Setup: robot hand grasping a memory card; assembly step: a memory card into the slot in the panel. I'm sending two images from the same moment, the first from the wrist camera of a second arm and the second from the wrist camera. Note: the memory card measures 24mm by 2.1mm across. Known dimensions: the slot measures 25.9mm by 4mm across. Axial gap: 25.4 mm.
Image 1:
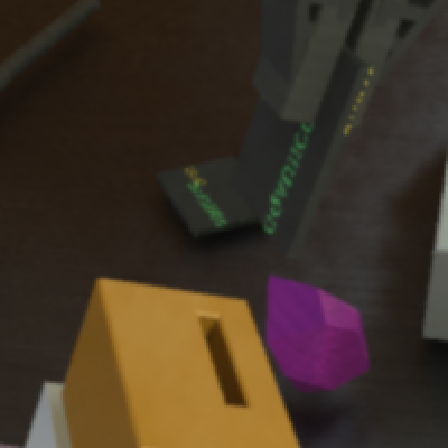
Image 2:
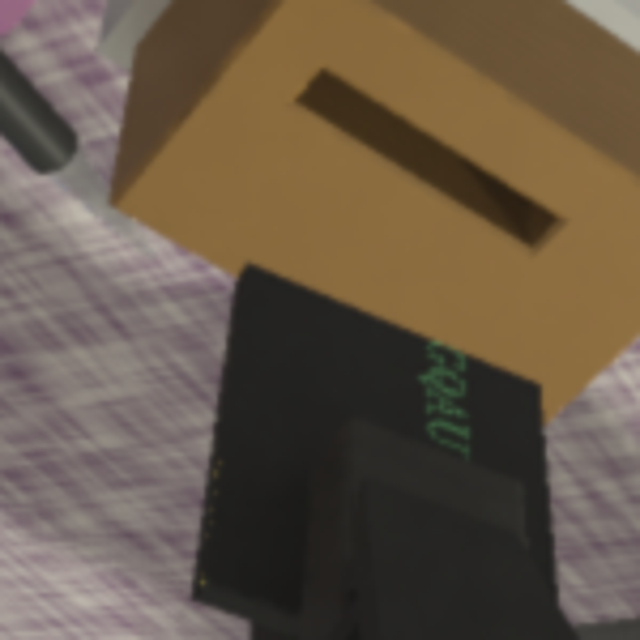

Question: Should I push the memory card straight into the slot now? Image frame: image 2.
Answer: Not yet. Swing the memory card's back end 2.6° right and 2.4° farther from the camera, pivoting on its leading end. Roll it 10.3° clockwise, as seen from its back end. Shift the memory card 0.0041 m right and 0.0027 m farther from the camera. Then push it straight in.
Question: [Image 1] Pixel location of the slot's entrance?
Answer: (222, 357)
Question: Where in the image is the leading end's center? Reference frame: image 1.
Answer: (262, 219)
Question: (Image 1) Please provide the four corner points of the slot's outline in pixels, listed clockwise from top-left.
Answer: (198, 312), (218, 315), (248, 406), (227, 403)
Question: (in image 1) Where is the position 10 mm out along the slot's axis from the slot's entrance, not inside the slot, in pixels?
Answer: (241, 312)
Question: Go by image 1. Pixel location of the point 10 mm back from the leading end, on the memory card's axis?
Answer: (282, 165)
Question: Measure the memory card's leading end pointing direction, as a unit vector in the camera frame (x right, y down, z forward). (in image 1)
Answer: [-0.28, 0.73, 0.62]
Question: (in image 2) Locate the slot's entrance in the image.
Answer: (430, 164)
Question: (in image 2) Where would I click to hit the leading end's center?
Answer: (390, 333)
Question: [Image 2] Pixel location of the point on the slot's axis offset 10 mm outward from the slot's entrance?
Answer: (436, 234)
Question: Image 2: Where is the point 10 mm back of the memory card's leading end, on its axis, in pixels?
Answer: (388, 421)
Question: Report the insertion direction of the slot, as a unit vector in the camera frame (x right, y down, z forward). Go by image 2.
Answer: [-0.09, -0.55, 0.83]
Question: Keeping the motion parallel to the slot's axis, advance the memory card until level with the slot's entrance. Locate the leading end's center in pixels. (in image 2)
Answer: (381, 141)
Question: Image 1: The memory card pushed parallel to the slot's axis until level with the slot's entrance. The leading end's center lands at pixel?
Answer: (214, 340)
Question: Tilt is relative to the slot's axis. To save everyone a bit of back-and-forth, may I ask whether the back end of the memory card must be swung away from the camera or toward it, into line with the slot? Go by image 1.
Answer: Toward
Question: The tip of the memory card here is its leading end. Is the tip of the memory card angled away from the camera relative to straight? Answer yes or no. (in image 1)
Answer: no
